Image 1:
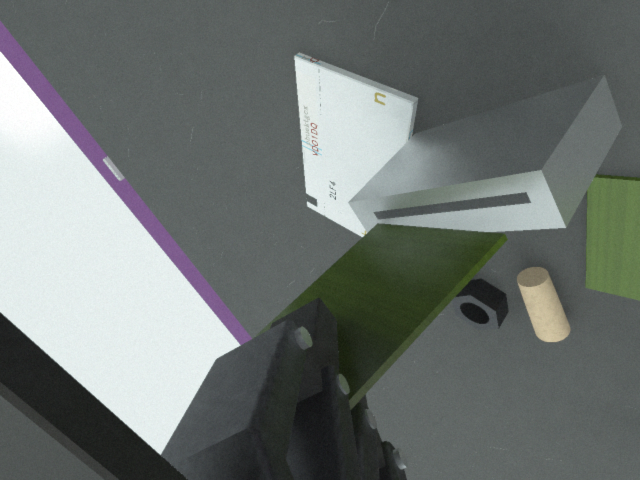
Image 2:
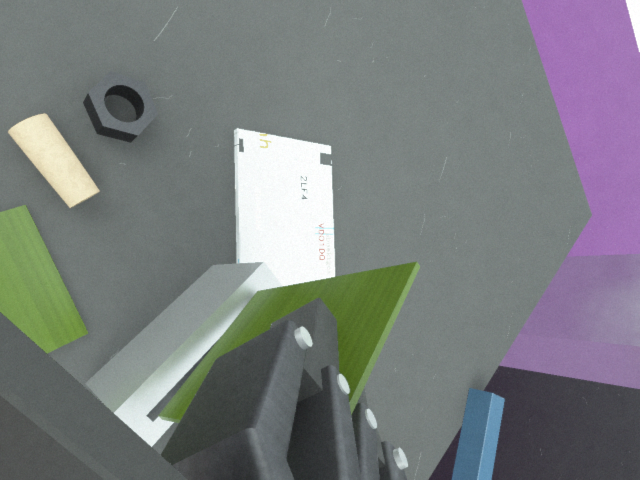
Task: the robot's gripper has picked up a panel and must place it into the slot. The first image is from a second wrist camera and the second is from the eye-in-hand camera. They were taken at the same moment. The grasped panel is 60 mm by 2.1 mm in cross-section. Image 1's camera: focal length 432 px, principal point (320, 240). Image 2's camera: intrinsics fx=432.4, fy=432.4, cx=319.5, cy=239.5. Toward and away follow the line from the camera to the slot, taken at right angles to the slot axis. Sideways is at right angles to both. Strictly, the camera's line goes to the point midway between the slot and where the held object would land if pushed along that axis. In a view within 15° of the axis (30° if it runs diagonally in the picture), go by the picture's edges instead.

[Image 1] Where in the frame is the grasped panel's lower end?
(431, 229)
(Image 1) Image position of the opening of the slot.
(438, 208)
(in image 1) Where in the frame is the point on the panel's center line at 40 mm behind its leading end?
(346, 312)
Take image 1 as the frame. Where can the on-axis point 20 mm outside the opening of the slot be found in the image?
(407, 247)
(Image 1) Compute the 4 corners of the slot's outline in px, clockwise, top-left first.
(373, 212), (526, 192), (531, 202), (377, 219)
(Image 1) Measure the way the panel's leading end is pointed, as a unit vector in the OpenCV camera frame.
[0.71, -0.63, 0.30]
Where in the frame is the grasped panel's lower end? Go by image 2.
(215, 347)
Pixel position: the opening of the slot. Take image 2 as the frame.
(211, 352)
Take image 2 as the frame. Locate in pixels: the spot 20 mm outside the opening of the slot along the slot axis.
(234, 360)
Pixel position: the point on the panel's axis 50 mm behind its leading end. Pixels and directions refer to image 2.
(306, 343)
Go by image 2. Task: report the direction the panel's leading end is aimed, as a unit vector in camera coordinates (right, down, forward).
[-0.71, 0.19, 0.68]
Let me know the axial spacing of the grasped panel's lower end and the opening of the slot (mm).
7 mm
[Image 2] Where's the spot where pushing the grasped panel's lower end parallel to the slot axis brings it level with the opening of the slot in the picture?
(207, 345)
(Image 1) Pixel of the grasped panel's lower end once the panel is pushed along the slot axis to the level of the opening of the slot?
(441, 216)
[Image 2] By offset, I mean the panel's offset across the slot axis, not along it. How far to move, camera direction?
3 mm away from the camera.
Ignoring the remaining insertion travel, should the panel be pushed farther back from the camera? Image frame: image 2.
Yes.
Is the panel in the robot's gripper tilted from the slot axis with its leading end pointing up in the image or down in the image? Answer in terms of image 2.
down
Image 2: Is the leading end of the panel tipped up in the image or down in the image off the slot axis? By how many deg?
down, 10 degrees
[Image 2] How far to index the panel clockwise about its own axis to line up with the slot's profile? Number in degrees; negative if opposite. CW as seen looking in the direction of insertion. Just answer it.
1
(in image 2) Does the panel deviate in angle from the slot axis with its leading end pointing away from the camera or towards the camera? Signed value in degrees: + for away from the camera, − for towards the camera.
-5
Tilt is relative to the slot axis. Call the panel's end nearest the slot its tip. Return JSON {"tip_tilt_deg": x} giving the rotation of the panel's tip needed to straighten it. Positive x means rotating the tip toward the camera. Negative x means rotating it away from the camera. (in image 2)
{"tip_tilt_deg": -5}
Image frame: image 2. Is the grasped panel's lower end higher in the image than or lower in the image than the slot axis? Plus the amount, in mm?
higher, 2 mm
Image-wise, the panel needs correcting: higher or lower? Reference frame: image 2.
Lower
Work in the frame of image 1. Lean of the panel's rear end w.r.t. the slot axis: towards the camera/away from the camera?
away
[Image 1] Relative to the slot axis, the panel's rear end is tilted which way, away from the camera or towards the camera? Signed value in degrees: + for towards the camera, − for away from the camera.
-9
